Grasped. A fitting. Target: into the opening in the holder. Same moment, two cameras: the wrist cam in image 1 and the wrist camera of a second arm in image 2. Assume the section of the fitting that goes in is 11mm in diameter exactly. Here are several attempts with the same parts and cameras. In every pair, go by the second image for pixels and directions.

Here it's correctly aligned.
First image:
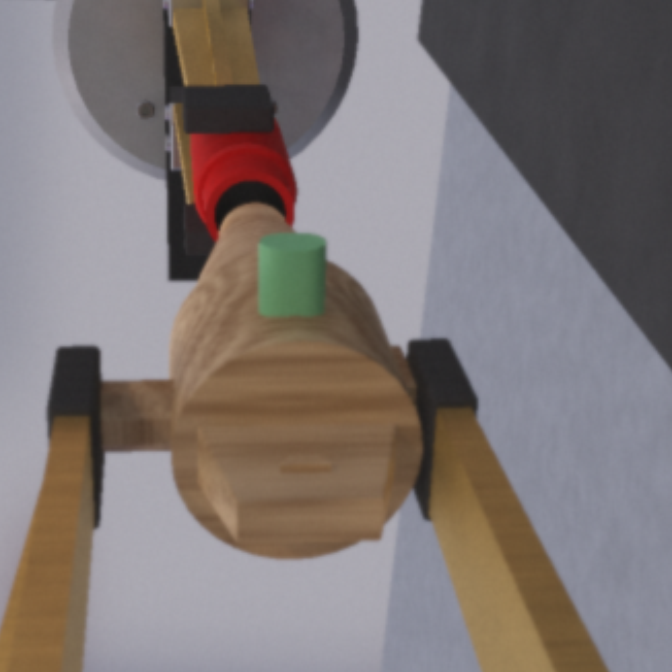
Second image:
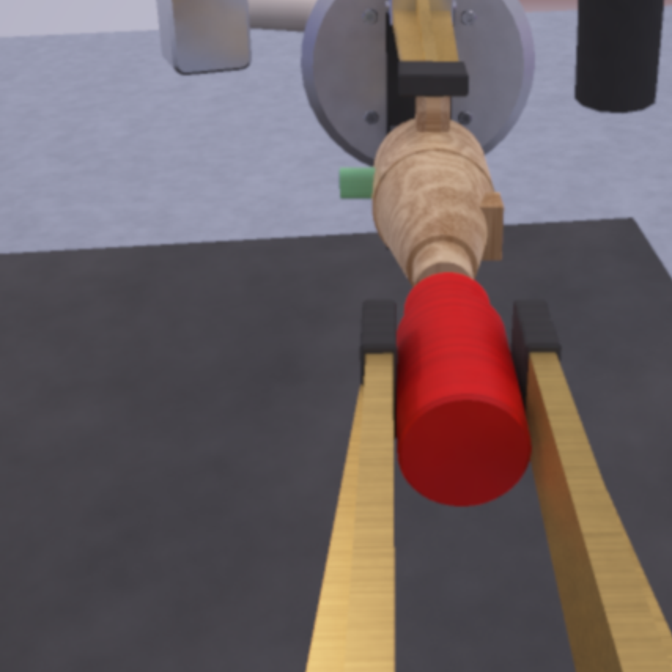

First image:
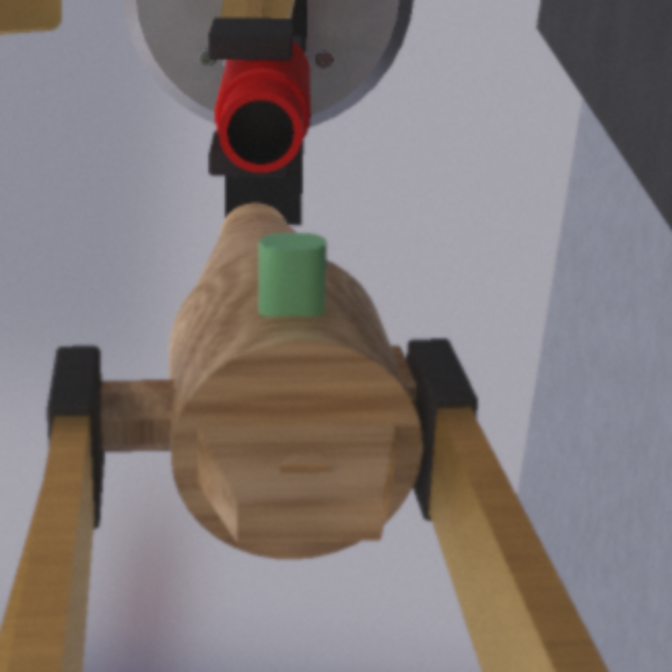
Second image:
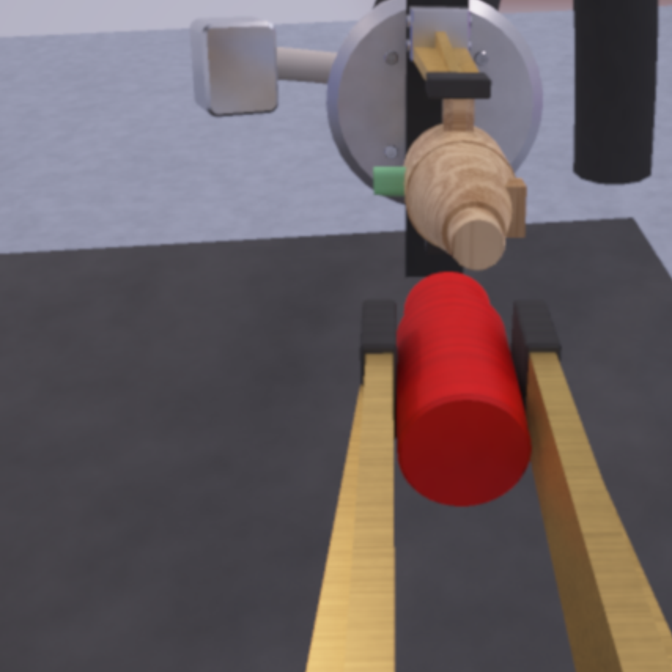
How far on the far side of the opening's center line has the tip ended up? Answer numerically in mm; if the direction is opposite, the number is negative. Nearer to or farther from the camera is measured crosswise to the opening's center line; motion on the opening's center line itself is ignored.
1.5
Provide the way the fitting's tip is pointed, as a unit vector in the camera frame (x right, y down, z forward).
[0.05, 0.29, -0.96]

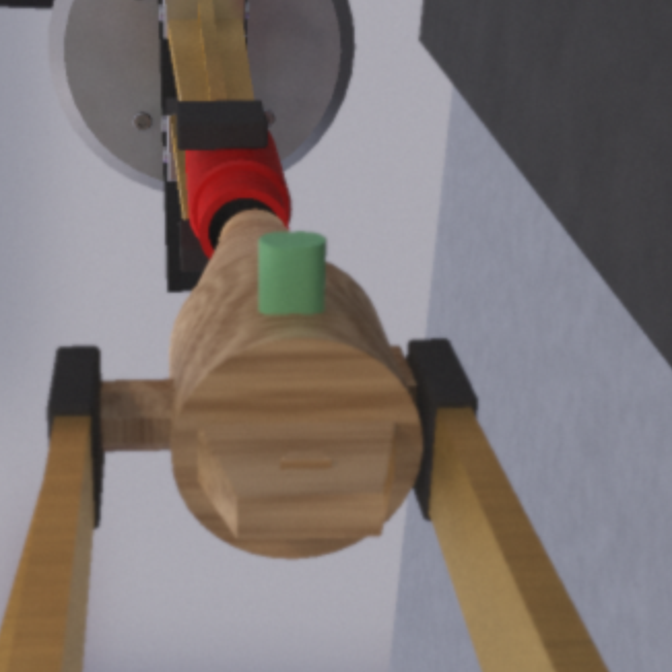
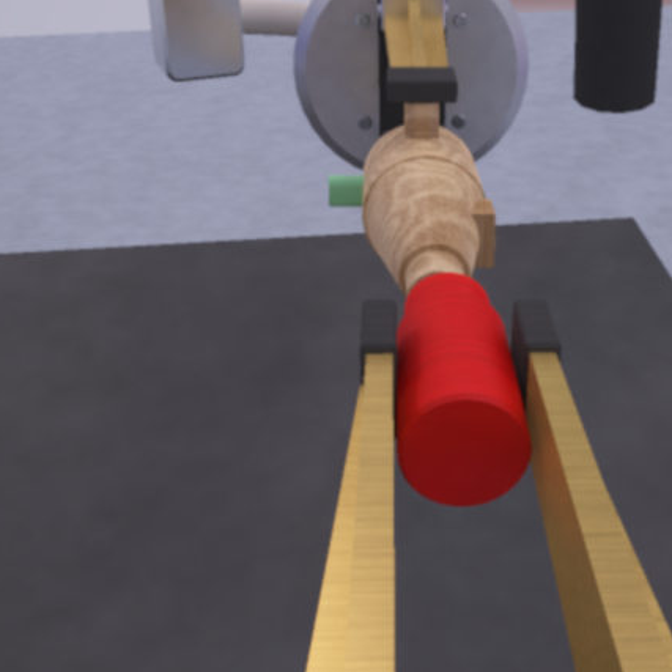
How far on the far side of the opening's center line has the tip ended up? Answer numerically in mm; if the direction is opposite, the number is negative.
0.9
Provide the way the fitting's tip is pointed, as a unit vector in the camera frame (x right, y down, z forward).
[0.06, 0.39, -0.92]

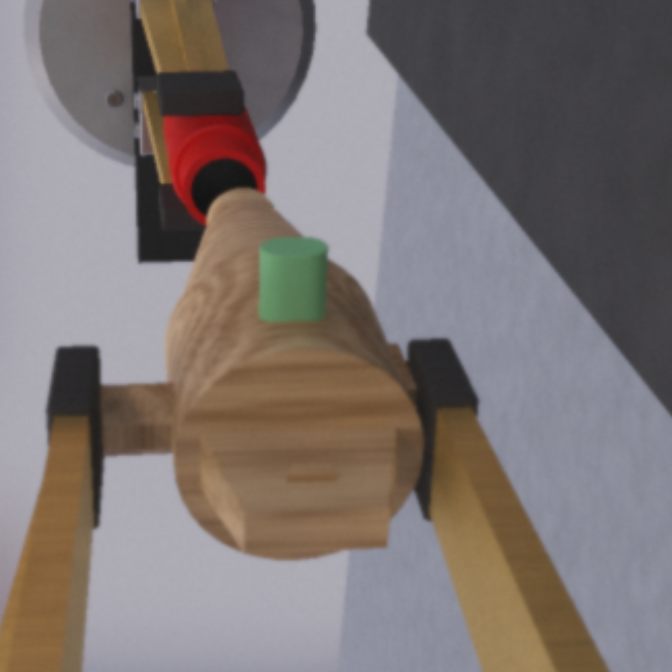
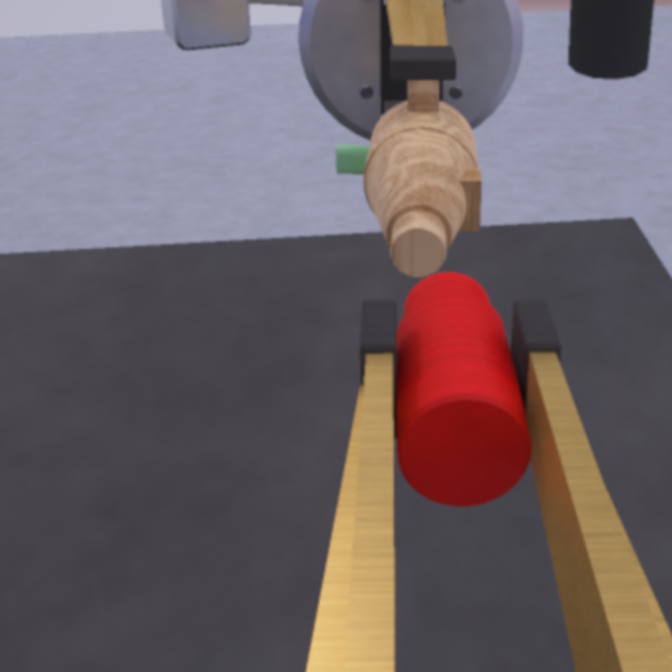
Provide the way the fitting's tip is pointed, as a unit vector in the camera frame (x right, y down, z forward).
[0.00, 0.40, -0.92]

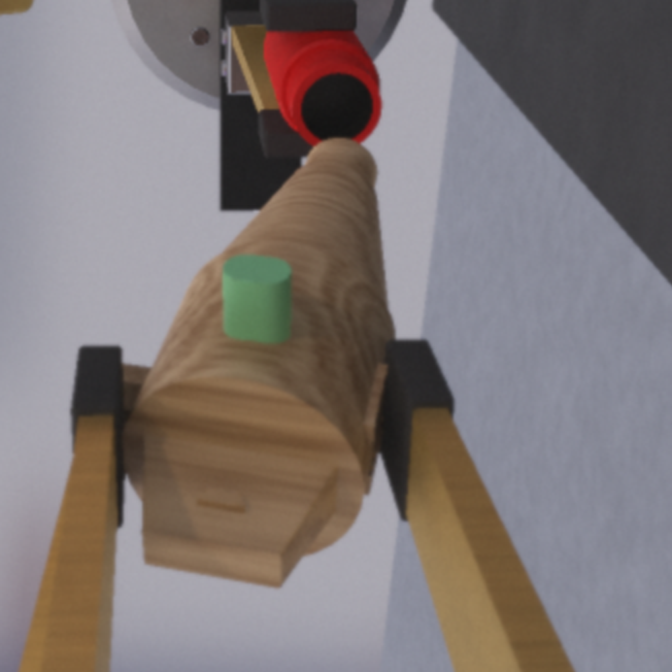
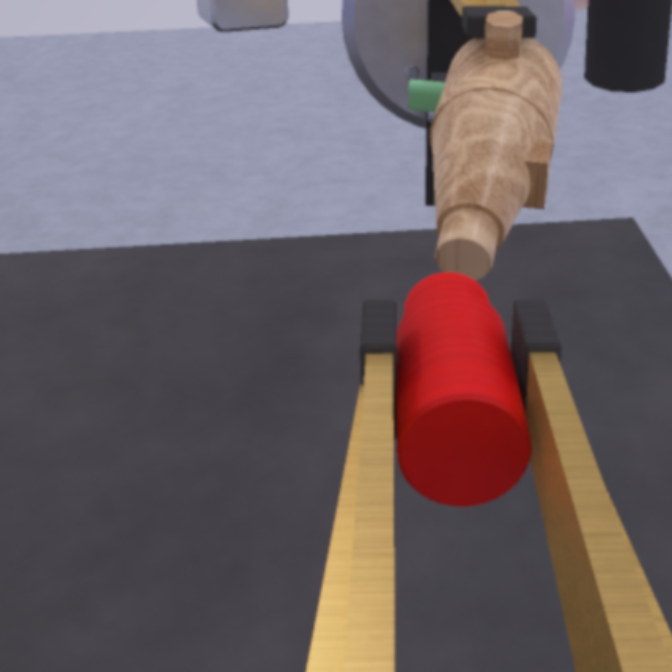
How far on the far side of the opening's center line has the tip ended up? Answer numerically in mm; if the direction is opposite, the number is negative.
-0.8
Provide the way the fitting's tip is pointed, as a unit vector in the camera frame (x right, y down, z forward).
[-0.17, 0.63, -0.76]

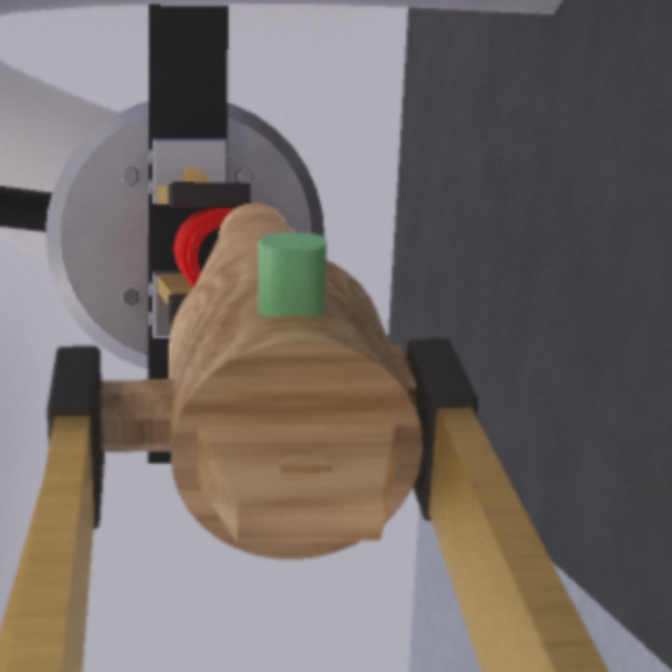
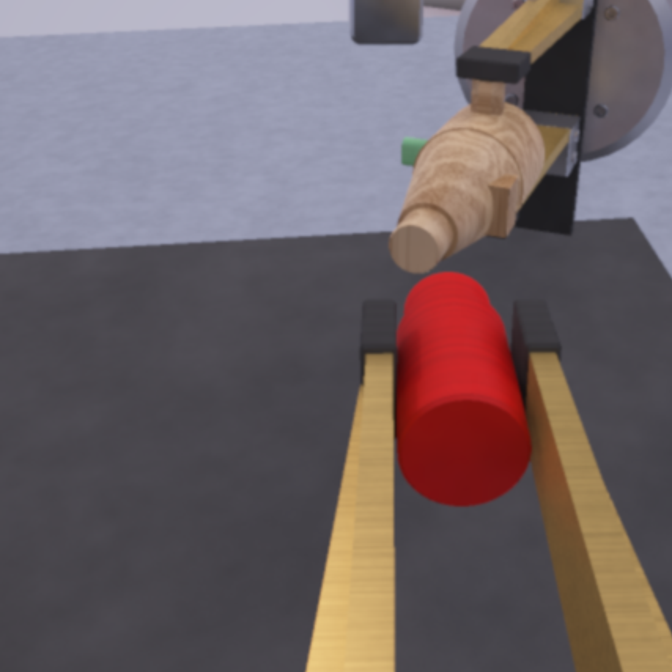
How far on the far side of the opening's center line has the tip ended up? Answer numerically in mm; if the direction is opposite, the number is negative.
0.9
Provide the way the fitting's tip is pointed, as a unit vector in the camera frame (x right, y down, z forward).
[-0.29, 0.39, -0.88]
